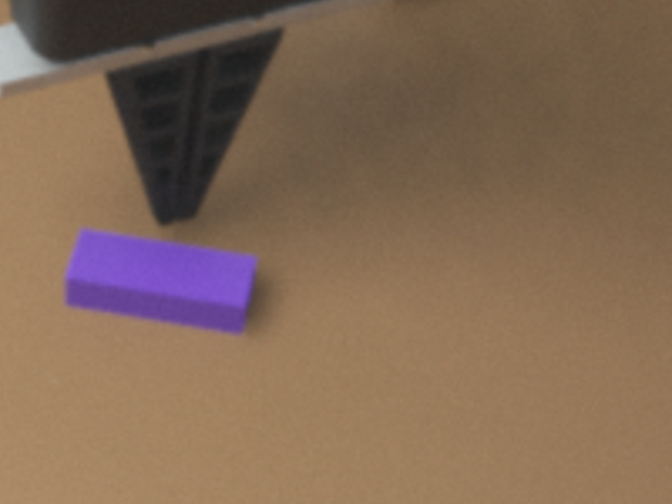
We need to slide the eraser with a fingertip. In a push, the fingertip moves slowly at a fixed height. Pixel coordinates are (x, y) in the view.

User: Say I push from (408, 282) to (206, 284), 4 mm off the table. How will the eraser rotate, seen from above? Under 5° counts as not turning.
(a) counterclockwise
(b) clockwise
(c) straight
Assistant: c
